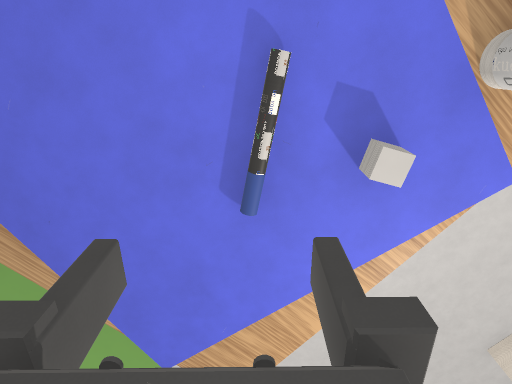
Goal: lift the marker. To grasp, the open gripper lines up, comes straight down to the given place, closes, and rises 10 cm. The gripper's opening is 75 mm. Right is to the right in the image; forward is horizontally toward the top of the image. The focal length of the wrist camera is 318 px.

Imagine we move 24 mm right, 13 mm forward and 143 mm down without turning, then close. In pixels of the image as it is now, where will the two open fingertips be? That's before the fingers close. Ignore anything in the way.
(219, 144) and (312, 143)

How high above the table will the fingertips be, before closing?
24 mm

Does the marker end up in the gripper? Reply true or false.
false

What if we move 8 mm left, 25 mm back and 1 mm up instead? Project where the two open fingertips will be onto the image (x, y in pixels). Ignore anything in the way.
(114, 309) and (288, 308)

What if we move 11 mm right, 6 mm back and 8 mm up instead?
(146, 285) and (340, 283)
